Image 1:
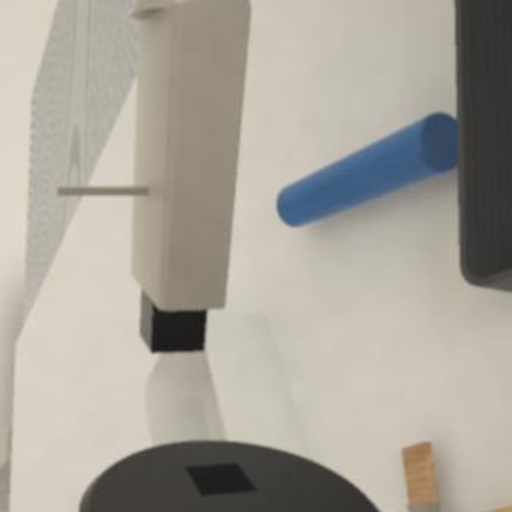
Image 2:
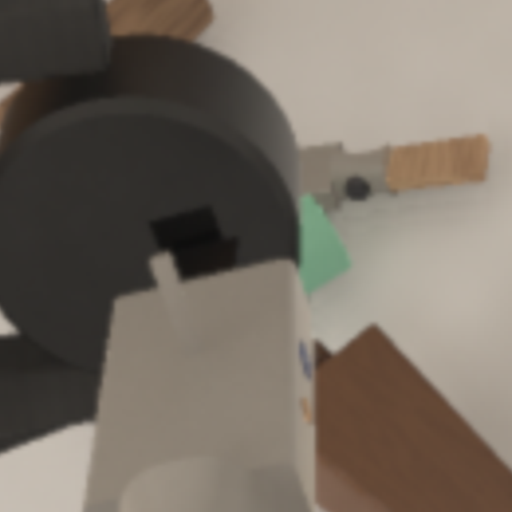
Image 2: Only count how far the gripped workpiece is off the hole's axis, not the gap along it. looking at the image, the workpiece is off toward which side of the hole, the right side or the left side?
the right side
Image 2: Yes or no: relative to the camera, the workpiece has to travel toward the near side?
No
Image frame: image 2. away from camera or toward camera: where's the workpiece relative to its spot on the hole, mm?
toward camera, 7.3 mm
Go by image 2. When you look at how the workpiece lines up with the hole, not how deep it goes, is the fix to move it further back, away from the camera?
Yes
